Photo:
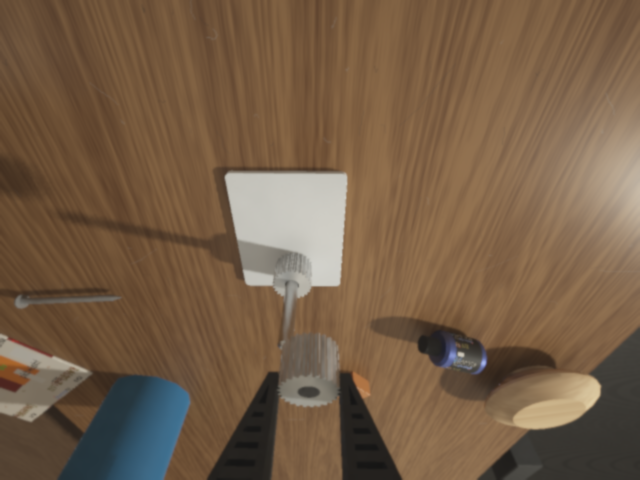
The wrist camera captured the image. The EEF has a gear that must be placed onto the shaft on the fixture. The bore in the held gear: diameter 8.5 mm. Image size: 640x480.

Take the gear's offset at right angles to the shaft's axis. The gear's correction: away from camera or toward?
Away from the camera.

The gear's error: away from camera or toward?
Toward the camera.

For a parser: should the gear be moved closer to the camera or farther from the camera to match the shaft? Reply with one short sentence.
It should be moved farther from the camera.

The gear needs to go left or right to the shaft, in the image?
Left
